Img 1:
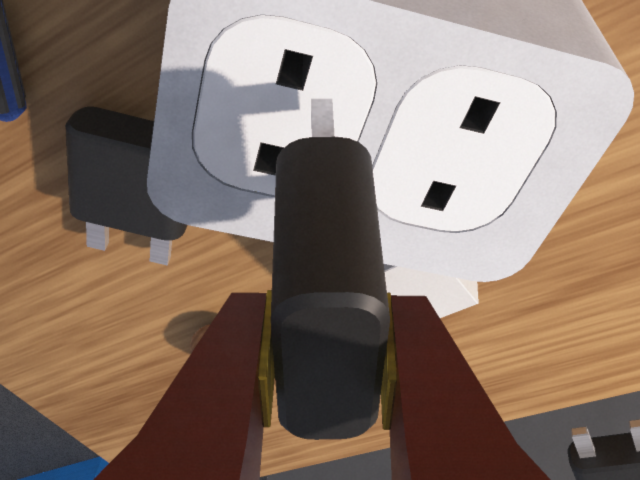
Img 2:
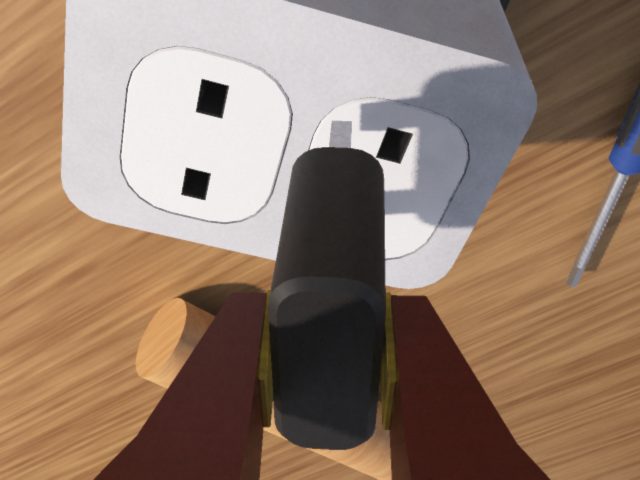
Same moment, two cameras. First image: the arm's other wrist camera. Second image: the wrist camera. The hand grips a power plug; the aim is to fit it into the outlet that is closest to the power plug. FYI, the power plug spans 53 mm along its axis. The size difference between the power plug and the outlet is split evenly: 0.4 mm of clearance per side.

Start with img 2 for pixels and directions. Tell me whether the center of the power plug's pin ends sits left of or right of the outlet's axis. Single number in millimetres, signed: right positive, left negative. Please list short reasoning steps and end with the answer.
Tip at (340, 180), outlet at (377, 186)
Gap along the axis ≈ 5.6 mm
Pushed straight in, it lands at (340, 164)
Its miss has a component of 36.6 px left
Scale that way ≈ 4.65 px/mm
Offset = 36.6 / 4.65 = 7.9 mm
Final answer: -7.9
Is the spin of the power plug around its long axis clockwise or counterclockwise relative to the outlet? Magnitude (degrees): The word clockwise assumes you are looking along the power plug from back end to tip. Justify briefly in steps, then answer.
Across its tip, its midline runs from (330, 179) to (349, 180)
Matched to the outlet, that would run from (330, 177) to (349, 182)
So it's rolled about 15° counterclockwise
Final answer: Counterclockwise, 15 degrees
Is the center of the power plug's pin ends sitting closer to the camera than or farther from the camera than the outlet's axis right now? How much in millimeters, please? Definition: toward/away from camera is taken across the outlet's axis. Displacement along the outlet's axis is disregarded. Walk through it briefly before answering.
Img 2: tip at (340, 180), outlet at (377, 186)
Img 1: tip at (321, 156), outlet at (281, 117)
Let g be the gap along the axis, d the offset away from img 2's camera, and s the offset to the right in img 2
s ≈ -7.9 mm
In img 2 it looks -1.7 mm out along the axis: 0.6 g + 0.8 d + 0.03 s = -1.7
In img 1 it looks 7.0 mm out along the axis: 0.56 g - 0.82 d + 0.12 s = 7.0
Solving: g = 5.5 mm, d = -5.9 mm
Final answer: Closer, 5.9 mm
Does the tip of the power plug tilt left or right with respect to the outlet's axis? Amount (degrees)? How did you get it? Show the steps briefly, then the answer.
Tip at (340, 180)
50 mm back along its center line: (326, 365)
If it were straight, that would be at (334, 374)
The difference has a component of 8.1 px left
At about 6.6 px/mm, that's 8.1 / 6.6 = 1.2 mm
Its back end leans asin(1.2 / 50) = 1° that way, so its tip points right
Final answer: Right, 1 degree
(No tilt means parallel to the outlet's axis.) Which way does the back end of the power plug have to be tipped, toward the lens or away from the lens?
Away from the lens
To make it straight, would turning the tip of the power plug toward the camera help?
Yes
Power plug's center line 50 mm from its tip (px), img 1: (328, 366)
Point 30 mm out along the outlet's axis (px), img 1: (273, 216)
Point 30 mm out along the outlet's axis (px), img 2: (381, 283)
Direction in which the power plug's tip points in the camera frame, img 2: [0.07, -0.63, 0.78]
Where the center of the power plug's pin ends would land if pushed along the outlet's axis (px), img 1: (321, 140)
